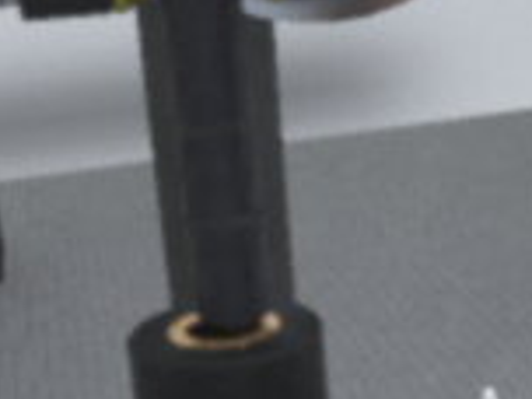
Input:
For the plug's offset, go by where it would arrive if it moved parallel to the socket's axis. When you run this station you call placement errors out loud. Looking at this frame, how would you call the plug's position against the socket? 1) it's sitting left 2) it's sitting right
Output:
2
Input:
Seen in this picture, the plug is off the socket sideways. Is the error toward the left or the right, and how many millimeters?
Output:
Toward the right, 1.1 mm
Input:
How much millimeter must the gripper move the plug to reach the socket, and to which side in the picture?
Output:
1.1 mm to the left
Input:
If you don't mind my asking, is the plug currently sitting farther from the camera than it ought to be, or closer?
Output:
closer
